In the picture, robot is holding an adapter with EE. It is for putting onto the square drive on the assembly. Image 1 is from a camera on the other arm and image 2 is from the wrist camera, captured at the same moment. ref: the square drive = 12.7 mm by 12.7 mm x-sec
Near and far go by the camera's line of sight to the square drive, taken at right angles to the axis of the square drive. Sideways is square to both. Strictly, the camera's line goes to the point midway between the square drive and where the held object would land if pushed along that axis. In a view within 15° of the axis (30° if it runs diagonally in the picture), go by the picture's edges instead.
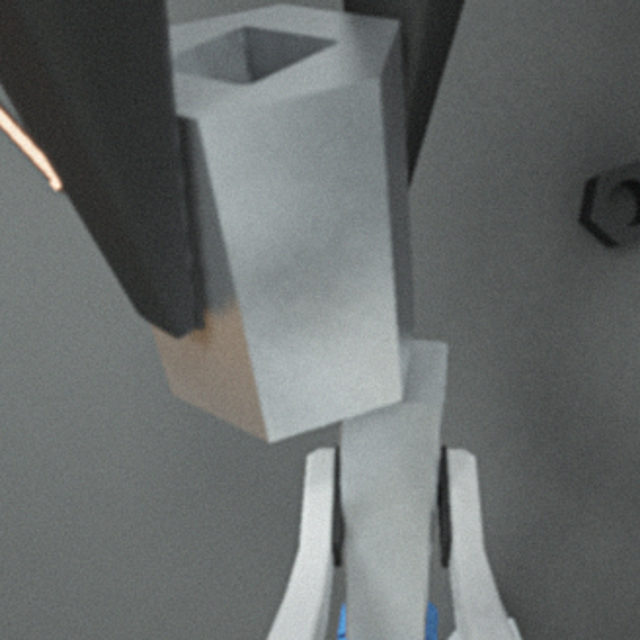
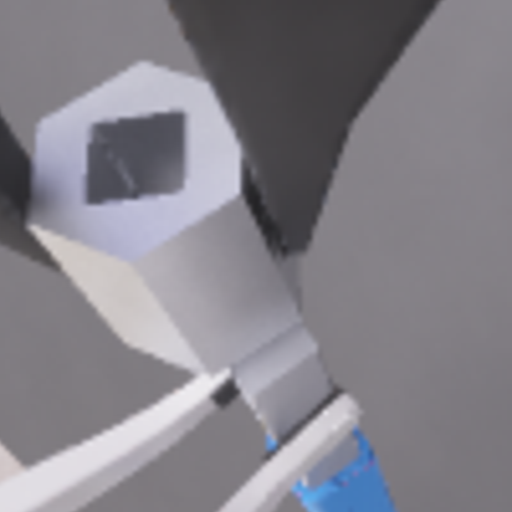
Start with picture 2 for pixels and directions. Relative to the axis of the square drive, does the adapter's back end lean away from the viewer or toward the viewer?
away
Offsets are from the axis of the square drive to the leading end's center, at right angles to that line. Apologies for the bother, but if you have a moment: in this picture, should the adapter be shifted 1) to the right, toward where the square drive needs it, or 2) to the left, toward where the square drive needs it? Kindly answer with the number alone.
1
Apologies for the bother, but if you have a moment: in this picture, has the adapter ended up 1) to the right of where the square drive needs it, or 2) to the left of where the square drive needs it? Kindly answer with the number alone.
2
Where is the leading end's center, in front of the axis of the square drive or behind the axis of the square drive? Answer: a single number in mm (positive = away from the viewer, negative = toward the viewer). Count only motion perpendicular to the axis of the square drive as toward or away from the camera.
+11.7
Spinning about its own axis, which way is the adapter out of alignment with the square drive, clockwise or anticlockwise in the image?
It's out clockwise.
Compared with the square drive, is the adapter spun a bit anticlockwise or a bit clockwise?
clockwise
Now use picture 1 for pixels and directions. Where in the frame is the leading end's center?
(298, 358)
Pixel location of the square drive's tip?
(394, 368)
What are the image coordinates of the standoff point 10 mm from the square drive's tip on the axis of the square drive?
(396, 299)
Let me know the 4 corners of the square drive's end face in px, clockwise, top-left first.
(349, 336), (448, 342), (444, 405), (336, 397)
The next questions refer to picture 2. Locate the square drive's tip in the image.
(261, 341)
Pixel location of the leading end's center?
(214, 286)
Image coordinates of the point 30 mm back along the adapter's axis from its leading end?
(150, 179)
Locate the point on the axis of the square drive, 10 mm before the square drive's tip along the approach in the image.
(248, 316)
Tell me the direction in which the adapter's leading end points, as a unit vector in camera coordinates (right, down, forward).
[0.12, 0.52, 0.85]
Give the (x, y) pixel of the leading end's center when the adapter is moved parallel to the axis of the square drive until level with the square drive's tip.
(216, 289)
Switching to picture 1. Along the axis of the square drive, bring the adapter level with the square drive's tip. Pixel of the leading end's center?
(298, 366)
